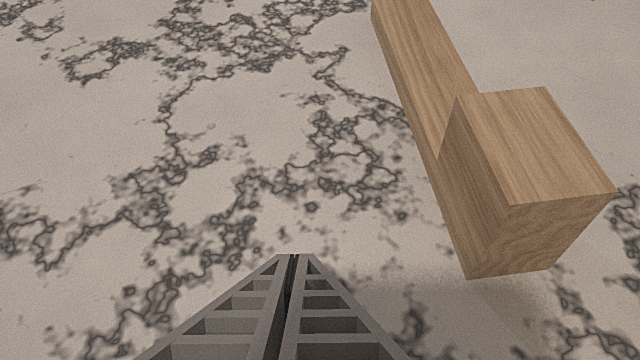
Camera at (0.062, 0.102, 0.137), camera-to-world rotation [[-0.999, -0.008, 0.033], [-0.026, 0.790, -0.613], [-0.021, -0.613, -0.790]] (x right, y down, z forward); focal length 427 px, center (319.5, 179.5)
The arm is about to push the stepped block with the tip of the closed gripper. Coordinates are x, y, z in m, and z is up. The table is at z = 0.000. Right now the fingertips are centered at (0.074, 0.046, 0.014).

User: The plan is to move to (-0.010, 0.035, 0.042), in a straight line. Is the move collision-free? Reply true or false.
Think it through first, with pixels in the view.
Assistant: Path of the gripper's tip: (295, 279) to (607, 202)
Height above the table: 0.014 m to 0.042 m
After 0.052 m, a finger hits the stepped block at (505, 213).
Answer: false
